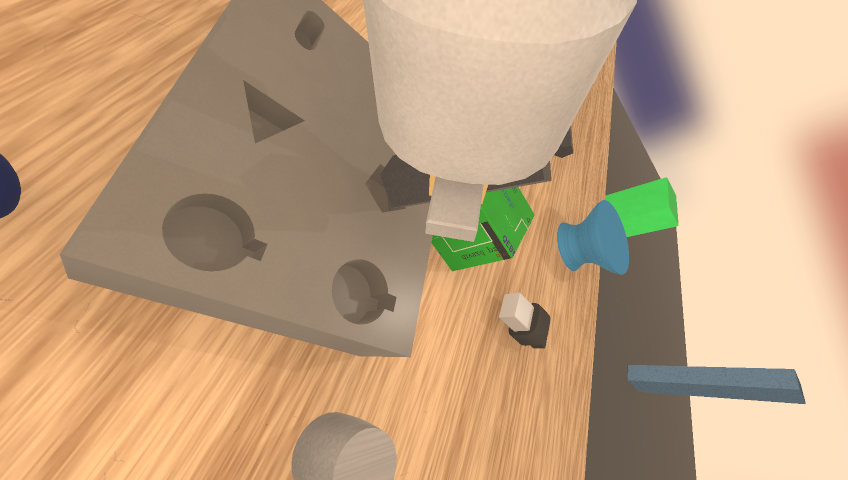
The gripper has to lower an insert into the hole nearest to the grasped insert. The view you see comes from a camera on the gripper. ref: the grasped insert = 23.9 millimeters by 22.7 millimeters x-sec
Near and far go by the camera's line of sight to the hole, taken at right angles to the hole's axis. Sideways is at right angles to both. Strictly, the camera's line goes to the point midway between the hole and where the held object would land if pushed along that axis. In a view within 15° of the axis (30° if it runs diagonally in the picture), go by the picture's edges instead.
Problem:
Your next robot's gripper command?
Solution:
Swing the insert's rear end 14° up in the image and 12° closer to the camera, pivoting on its tip. Move the insert 7 mm farther from the camera. Then guide it straight in.
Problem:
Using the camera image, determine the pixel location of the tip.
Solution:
(397, 184)
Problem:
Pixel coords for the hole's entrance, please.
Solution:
(388, 189)
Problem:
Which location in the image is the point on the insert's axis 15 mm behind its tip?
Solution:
(426, 177)
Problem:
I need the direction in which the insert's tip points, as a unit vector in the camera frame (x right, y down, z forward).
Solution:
[-0.87, 0.09, 0.48]
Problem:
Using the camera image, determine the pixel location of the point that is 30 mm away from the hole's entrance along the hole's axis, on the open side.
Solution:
(430, 166)
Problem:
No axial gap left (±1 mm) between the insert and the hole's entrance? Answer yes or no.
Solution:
No
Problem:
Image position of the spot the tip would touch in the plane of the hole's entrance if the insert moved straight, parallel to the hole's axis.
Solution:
(378, 194)
